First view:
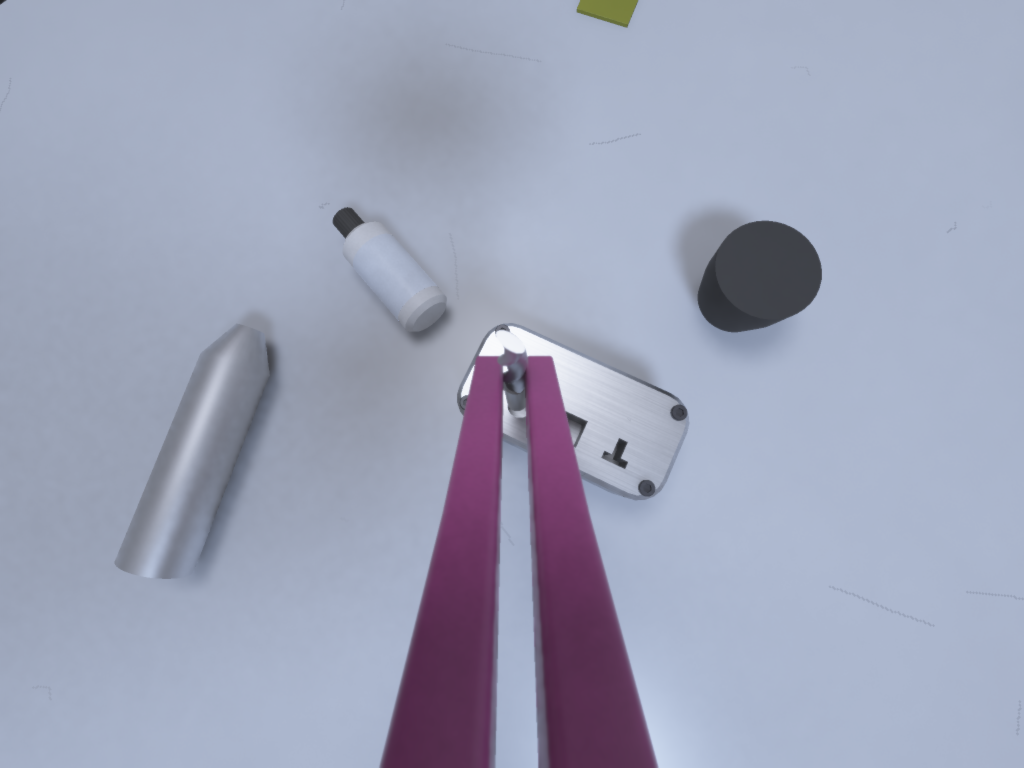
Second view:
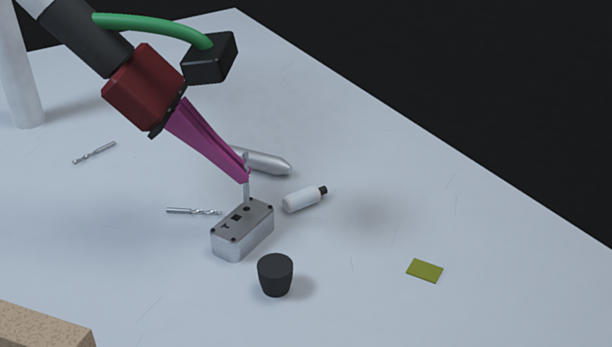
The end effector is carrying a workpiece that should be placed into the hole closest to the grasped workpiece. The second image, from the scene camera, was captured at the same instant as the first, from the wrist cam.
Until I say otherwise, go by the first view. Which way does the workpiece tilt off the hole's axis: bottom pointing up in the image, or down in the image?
Down
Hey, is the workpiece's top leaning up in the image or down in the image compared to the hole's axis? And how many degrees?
Up, 2.4°
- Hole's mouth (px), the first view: x=519, y=405
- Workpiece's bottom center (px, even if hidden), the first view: x=517, y=401
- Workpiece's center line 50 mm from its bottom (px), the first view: x=512, y=360
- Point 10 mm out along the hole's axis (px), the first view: x=519, y=401
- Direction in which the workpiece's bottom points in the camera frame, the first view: [0.03, 0.21, 0.98]
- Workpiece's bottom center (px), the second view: x=246, y=202
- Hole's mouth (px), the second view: x=246, y=208
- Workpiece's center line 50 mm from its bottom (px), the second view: x=245, y=163
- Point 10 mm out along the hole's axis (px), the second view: x=246, y=201
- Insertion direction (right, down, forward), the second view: [0.00, 0.82, 0.57]
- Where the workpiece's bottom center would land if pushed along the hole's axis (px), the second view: x=246, y=208
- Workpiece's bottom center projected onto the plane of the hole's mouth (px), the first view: x=517, y=404
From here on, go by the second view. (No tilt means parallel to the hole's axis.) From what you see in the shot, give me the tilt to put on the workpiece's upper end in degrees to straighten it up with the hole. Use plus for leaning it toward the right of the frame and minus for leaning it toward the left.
-2.3°
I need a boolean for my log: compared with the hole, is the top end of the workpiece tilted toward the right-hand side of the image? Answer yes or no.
yes
